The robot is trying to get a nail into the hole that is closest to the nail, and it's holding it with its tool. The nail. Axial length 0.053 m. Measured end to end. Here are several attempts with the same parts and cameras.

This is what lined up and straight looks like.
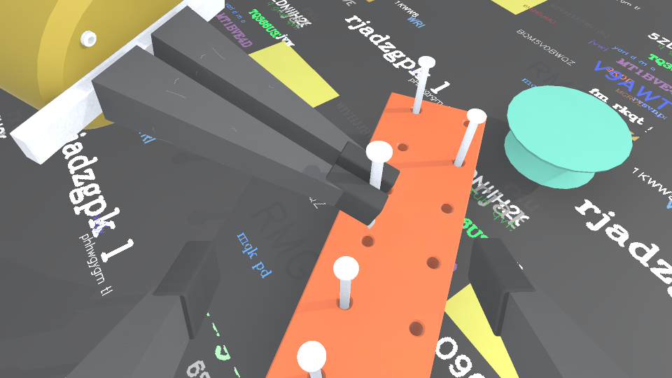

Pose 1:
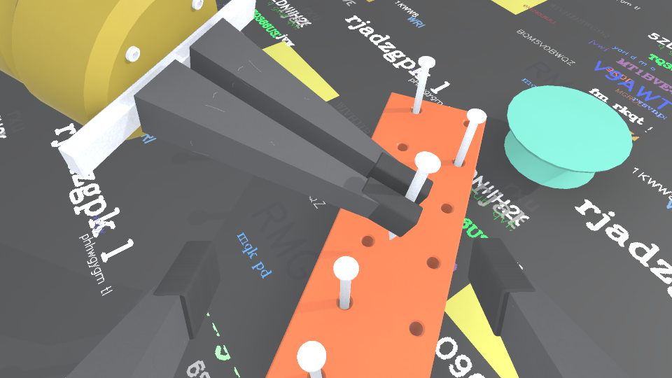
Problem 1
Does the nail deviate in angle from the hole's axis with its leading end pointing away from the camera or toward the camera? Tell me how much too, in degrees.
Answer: toward, 4°
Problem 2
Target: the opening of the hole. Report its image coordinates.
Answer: (367, 240)
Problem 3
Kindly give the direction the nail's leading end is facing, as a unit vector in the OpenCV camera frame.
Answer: [-0.16, 0.62, 0.77]

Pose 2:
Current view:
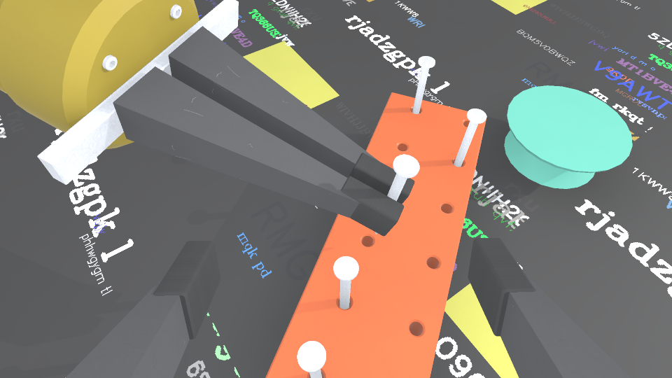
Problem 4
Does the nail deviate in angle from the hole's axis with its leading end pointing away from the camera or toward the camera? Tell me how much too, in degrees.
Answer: away, 2°
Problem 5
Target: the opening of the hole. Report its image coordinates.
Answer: (367, 240)
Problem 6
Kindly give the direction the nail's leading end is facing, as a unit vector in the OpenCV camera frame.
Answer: [-0.12, 0.54, 0.83]

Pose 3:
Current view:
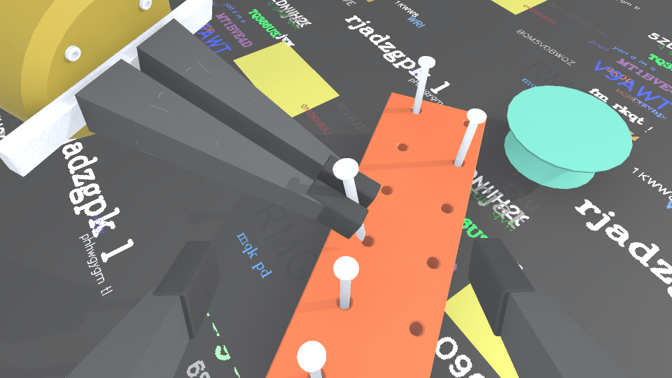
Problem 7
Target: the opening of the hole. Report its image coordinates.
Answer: (367, 240)
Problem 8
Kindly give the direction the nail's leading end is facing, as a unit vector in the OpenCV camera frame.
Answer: [0.15, 0.59, 0.79]

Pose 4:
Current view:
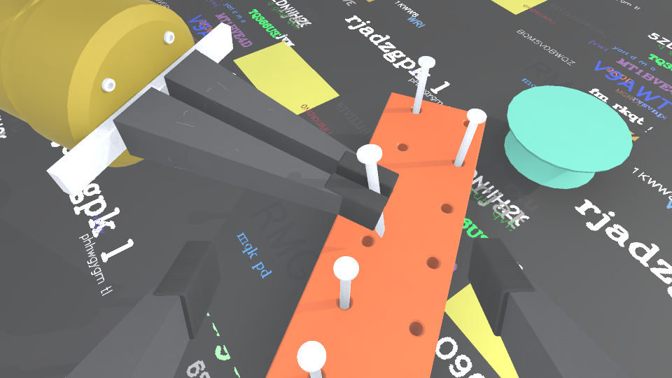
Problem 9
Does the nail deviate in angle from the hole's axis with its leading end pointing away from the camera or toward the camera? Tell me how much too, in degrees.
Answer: toward, 4°
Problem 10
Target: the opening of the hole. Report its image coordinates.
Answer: (367, 240)
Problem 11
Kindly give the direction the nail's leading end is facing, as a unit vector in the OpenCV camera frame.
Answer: [0.15, 0.66, 0.74]

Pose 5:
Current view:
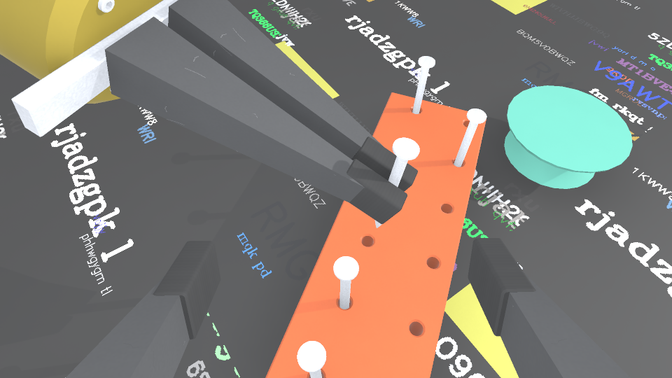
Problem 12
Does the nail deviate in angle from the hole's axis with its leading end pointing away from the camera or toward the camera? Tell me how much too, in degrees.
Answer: toward, 1°
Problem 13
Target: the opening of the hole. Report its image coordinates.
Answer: (367, 240)
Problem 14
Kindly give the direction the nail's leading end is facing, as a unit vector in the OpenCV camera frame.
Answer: [-0.12, 0.59, 0.80]

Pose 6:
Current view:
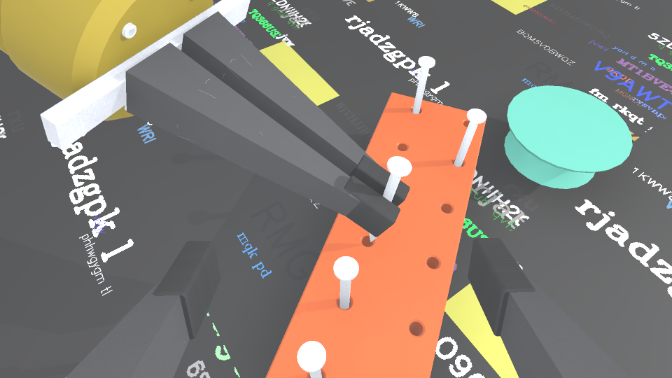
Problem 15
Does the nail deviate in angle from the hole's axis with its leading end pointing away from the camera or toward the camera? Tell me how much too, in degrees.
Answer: toward, 5°
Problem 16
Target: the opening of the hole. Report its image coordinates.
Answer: (367, 240)
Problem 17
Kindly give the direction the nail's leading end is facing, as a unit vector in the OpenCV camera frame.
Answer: [-0.14, 0.63, 0.77]

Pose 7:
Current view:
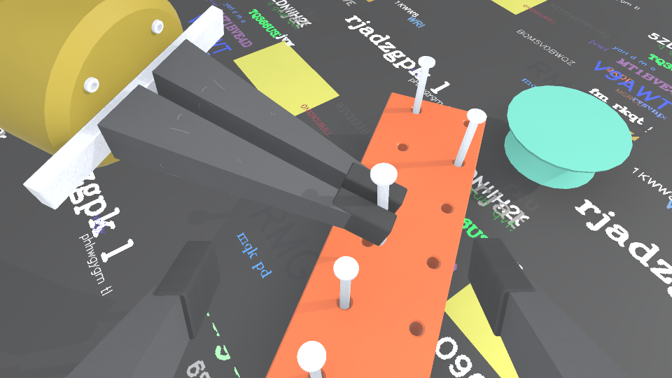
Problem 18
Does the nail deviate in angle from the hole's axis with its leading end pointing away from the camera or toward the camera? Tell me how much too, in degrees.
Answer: away, 1°
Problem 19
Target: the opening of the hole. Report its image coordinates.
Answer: (367, 240)
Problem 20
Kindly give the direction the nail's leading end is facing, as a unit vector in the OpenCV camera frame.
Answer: [0.06, 0.58, 0.81]
